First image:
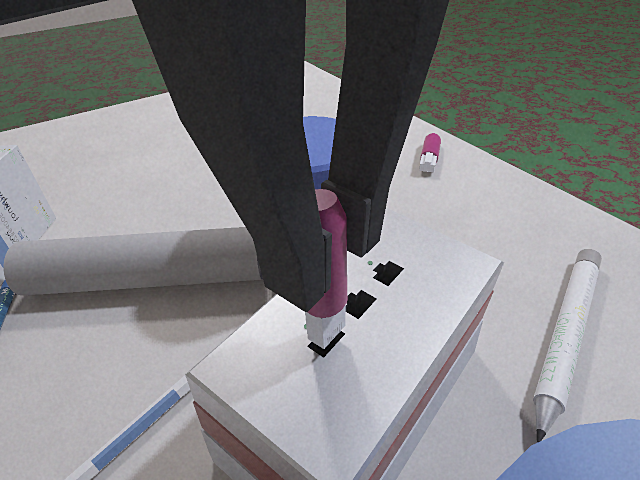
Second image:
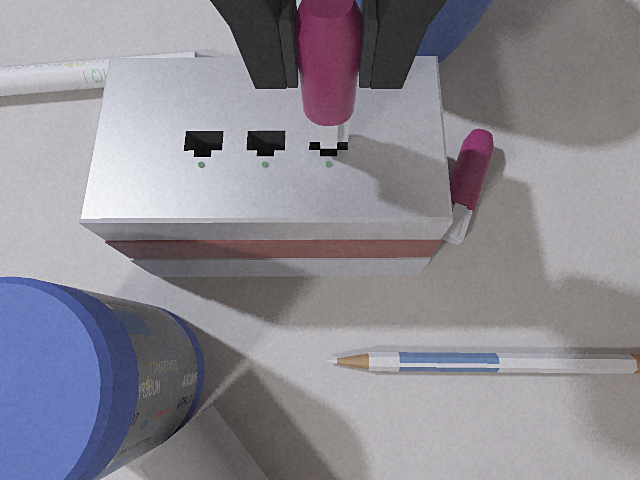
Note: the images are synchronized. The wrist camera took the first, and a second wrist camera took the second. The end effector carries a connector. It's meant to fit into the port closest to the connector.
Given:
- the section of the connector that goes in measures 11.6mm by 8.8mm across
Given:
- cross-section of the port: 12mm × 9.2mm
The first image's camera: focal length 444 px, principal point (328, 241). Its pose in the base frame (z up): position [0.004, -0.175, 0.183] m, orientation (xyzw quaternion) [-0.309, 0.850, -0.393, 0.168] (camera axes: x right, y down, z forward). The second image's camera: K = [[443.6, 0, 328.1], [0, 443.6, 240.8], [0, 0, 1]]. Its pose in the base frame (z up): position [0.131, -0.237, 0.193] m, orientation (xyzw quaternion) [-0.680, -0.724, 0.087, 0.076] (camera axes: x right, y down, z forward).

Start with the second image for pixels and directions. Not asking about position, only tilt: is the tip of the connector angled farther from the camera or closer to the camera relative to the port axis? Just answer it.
farther
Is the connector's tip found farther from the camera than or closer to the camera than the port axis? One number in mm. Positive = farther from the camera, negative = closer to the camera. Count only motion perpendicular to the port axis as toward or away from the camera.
0
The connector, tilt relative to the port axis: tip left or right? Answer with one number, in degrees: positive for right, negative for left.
0
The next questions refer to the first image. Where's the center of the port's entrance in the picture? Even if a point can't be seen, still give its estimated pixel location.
(326, 339)
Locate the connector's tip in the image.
(326, 332)
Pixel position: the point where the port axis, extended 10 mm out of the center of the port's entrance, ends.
(327, 321)
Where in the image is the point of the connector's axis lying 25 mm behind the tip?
(323, 278)
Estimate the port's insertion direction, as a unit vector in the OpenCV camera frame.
[-0.03, 0.74, 0.67]
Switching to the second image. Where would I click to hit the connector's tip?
(328, 132)
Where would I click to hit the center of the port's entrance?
(328, 140)
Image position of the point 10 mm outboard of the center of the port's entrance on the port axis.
(328, 122)
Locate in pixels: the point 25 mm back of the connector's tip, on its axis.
(328, 84)
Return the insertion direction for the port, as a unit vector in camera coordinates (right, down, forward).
[0.01, 0.31, 0.95]
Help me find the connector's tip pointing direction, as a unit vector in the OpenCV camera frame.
[0.00, 0.24, 0.97]
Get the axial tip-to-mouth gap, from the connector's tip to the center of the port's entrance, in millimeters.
4
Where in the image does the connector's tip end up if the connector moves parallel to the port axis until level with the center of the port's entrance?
(328, 139)
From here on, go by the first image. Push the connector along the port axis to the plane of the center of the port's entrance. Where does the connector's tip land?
(326, 340)
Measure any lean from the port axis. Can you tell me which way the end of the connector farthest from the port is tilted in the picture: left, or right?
Left
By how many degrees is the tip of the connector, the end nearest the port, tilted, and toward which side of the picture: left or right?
4° to the right
